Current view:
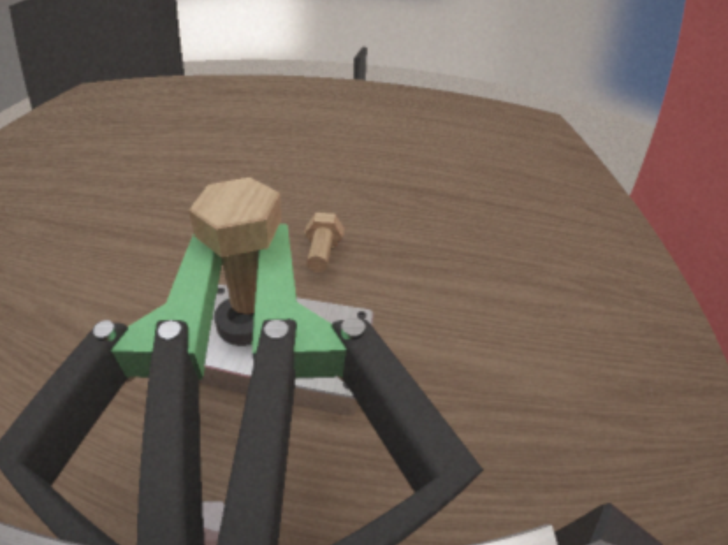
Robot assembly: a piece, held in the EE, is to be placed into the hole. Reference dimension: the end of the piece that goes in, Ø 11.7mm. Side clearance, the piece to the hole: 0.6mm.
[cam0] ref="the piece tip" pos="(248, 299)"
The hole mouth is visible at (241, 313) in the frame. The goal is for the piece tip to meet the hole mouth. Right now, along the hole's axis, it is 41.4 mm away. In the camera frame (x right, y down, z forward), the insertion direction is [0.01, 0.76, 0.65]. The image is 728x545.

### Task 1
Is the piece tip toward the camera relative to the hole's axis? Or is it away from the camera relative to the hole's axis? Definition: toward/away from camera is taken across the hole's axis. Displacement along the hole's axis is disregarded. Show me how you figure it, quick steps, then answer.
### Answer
Tip at (248, 299), hole at (241, 313)
Gap along the axis ≈ 41.4 mm
Pushed straight in, it lands at (260, 374)
Its miss has a component of 63.1 px toward the camera
Scale that way ≈ 1.86 px/mm
Offset = 63.1 / 1.86 = 33.9 mm
So: toward

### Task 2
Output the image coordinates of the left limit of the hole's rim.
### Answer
(226, 315)

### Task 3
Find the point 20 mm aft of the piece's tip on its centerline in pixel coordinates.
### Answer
(241, 250)

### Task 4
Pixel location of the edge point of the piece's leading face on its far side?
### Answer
(246, 286)

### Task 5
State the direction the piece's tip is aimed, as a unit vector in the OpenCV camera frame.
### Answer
[0.01, 0.73, 0.68]
